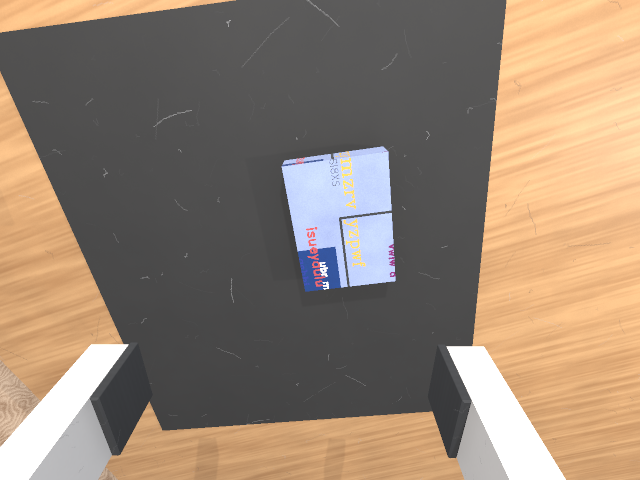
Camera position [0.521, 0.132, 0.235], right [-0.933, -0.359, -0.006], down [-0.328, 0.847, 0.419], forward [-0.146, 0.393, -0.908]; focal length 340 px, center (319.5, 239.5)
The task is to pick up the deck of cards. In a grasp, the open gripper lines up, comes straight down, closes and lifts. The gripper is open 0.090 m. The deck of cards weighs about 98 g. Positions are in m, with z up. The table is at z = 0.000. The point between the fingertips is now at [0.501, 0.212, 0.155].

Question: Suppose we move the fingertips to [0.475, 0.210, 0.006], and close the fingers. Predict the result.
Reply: It's held firmly, and lifts cleanly.

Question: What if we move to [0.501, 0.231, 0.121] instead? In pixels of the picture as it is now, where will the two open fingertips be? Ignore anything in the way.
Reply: [177, 338] and [387, 339]

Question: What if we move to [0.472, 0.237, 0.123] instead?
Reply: [236, 371] and [441, 372]
